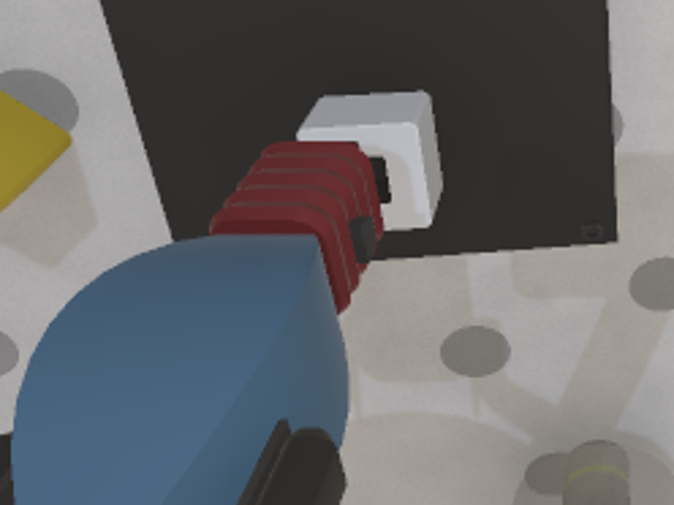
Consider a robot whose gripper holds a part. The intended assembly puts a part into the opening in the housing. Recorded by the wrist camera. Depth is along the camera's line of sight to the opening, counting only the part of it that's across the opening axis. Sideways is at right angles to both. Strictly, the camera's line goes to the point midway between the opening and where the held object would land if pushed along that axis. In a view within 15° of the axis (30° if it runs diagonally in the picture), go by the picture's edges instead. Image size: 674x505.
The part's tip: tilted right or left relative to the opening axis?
Right
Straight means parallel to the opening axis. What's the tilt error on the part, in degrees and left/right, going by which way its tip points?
3° right
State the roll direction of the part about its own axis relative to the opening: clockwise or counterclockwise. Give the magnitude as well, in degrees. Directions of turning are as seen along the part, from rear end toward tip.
0 deg
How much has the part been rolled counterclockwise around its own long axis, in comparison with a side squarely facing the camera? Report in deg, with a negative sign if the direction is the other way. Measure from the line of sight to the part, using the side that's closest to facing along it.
33
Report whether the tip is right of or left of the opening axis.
Left
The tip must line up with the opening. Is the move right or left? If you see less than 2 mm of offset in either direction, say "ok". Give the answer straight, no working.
Right
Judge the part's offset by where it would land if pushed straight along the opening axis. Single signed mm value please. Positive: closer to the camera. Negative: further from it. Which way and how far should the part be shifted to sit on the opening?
-8.5
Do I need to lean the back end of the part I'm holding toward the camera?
Yes.
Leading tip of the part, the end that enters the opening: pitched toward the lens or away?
Toward the lens
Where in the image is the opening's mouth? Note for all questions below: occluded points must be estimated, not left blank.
[365, 181]
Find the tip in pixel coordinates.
[342, 163]
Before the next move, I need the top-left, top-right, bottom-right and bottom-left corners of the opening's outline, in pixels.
[338, 158], [384, 155], [392, 203], [347, 206]
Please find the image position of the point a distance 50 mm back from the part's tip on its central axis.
[163, 461]
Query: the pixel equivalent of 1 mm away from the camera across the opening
4.3
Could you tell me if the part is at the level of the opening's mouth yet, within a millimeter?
No
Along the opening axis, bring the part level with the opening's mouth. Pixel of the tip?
[355, 138]
